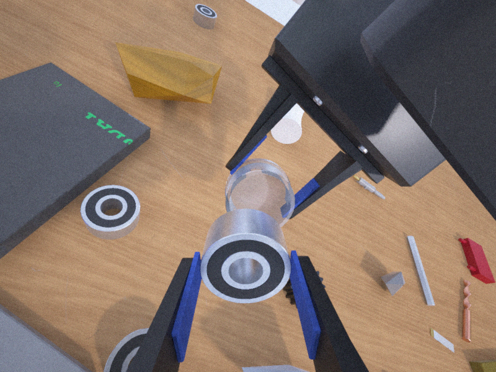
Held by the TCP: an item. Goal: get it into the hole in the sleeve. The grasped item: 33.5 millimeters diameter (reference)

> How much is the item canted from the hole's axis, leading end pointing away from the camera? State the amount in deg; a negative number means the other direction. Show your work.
Leading end at [245, 242]
10 mm back along its center line: [245, 258]
If it were straight, that would be at [245, 256]
The difference has a component of 1.9 px further from the camera
At about 2.16 px/mm, that's 1.9 / 2.16 = 0.9 mm
Its tail end leans asin(0.9 / 10) = 5° that way, so its leading end points nearer to the camera
=> -5

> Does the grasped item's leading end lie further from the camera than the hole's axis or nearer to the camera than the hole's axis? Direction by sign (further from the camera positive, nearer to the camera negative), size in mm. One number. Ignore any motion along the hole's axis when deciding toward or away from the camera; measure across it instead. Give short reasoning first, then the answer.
Leading end at [245, 242], hole at [260, 204]
Gap along the axis ≈ 30.4 mm
Pushed straight in, it lands at [244, 212]
Its miss has a component of 6.5 px further from the camera
Scale that way ≈ 1.64 px/mm
Offset = 6.5 / 1.64 = 4.0 mm
=> 4.0

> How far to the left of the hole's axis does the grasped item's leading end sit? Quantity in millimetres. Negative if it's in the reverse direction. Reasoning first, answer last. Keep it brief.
Leading end at [245, 242], hole at [260, 204]
Gap along the axis ≈ 30.4 mm
Pushed straight in, it lands at [244, 212]
Its miss has a component of 16.4 px to the left
Scale that way ≈ 1.79 px/mm
Offset = 16.4 / 1.79 = 9.2 mm
=> 9.2
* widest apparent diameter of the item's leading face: 77 px
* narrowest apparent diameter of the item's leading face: 63 px
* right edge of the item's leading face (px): [283, 238]
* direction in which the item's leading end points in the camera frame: [-0.02, -0.40, 0.92]
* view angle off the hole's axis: 24°
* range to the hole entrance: 12.5 cm
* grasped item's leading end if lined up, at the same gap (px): [265, 232]
